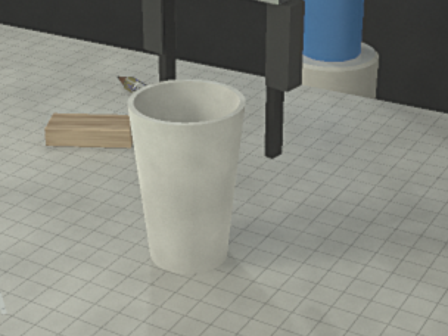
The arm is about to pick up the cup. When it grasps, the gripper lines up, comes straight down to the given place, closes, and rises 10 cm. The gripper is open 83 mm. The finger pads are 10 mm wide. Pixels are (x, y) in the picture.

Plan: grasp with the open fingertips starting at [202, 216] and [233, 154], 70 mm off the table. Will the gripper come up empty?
Yes
